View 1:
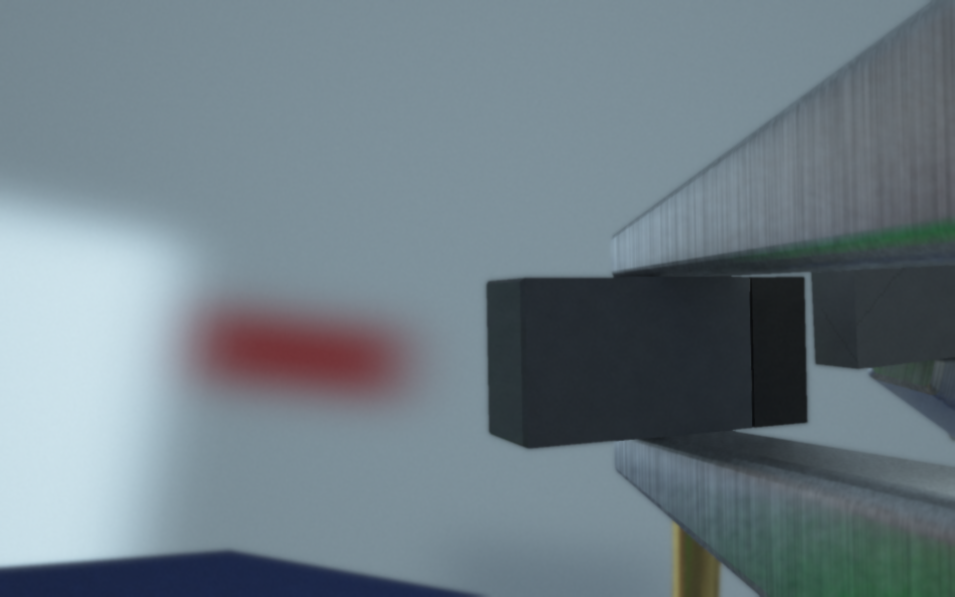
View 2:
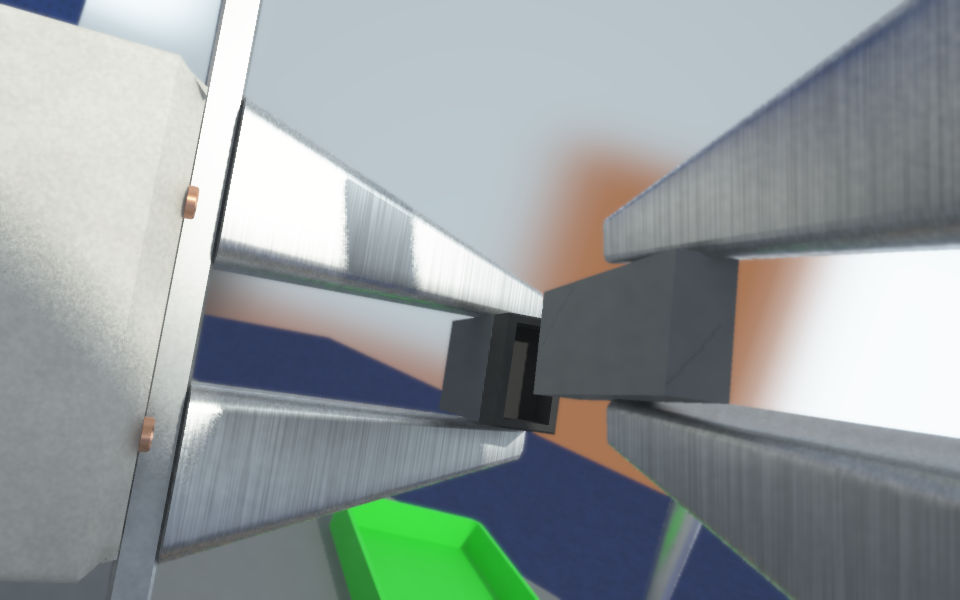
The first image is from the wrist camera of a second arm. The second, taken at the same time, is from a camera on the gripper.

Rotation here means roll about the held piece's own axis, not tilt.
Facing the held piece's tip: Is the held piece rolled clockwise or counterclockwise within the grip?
Counterclockwise
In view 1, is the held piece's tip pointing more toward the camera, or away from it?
Toward
